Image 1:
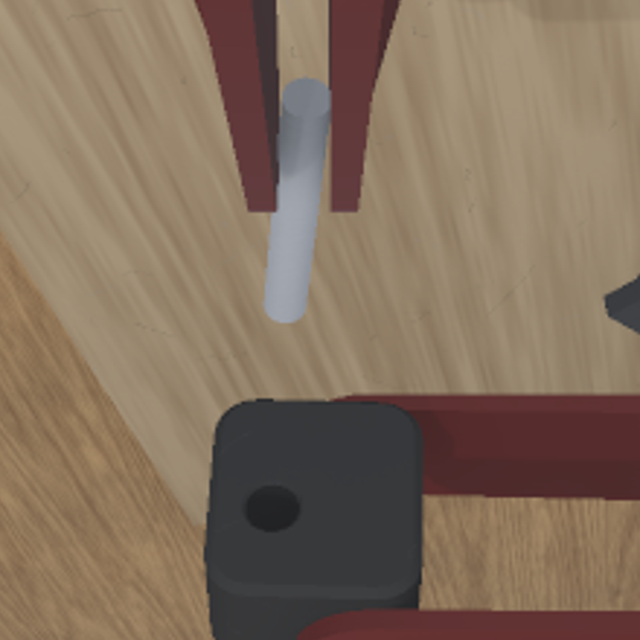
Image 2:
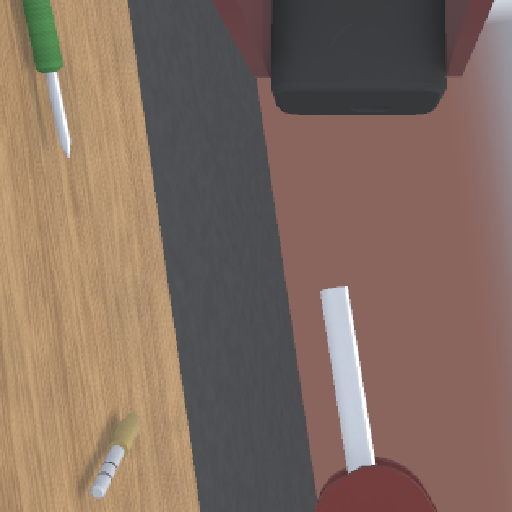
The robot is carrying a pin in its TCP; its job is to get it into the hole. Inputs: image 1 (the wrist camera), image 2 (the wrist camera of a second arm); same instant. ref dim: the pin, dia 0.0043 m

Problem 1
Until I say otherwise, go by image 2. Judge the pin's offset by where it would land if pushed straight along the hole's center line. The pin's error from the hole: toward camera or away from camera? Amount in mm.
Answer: Toward camera, 1.7 mm.
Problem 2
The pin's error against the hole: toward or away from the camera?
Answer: Toward
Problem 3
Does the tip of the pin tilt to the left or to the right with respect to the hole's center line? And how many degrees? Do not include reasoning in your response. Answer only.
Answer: 9.0 degrees left
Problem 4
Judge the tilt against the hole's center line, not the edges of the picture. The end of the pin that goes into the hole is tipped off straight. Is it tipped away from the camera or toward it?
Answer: away
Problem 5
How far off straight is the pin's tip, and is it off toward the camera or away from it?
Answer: 4.2°, away from the camera
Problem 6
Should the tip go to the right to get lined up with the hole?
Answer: Yes
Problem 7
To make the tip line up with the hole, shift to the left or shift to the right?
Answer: Right
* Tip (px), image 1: (285, 304)
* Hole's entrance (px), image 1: (272, 505)
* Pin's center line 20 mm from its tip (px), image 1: (296, 198)
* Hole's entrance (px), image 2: (371, 108)
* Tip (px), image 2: (334, 288)
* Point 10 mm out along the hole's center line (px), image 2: (371, 170)
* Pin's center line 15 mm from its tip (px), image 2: (349, 387)
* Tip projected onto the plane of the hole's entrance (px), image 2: (334, 107)
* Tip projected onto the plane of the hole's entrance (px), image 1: (288, 461)
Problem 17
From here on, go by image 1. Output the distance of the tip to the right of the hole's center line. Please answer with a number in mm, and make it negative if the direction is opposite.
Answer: 2.0
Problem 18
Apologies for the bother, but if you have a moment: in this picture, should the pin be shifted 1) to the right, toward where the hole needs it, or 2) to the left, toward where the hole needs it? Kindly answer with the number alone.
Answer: 2
